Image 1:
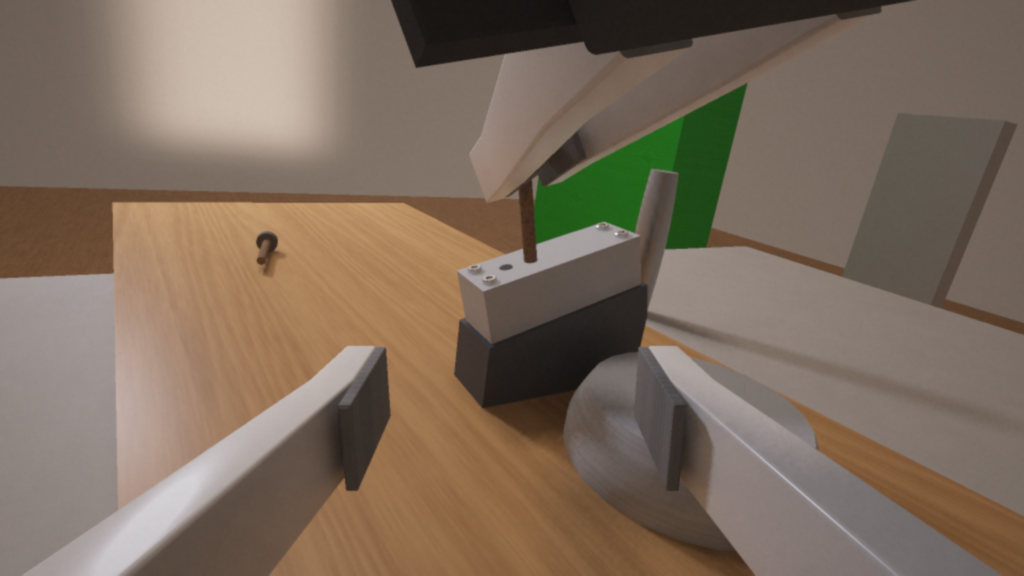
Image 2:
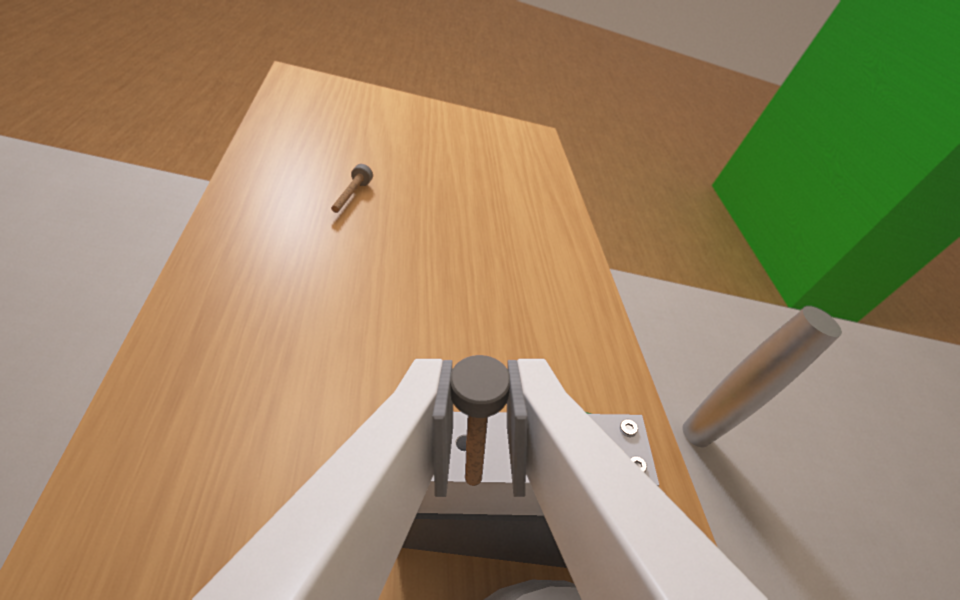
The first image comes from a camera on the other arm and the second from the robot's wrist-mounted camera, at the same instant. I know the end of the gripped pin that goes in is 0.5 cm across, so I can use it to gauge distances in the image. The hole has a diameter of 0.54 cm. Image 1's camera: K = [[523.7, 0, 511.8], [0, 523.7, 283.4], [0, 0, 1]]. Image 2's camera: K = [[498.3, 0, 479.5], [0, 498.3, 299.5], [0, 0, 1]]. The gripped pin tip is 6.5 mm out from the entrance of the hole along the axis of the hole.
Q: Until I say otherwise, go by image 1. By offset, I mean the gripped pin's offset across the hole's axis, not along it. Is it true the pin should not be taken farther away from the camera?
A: No

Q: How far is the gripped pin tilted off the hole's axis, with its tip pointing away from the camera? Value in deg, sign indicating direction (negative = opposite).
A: -1

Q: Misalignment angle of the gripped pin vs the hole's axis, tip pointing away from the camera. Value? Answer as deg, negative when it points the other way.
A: -1

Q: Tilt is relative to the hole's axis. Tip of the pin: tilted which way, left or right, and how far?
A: 2° to the left

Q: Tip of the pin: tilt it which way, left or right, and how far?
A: 2° to the right
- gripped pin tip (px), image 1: (530, 260)
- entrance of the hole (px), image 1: (506, 267)
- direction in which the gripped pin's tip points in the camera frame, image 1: [0.08, 0.90, 0.42]
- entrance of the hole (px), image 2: (464, 442)
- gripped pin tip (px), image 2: (473, 477)
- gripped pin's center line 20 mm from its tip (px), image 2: (476, 440)
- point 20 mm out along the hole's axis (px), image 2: (462, 406)
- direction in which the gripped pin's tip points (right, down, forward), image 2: [-0.04, 0.72, 0.69]
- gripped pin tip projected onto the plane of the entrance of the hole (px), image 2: (473, 487)
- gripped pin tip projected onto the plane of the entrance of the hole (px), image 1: (532, 276)
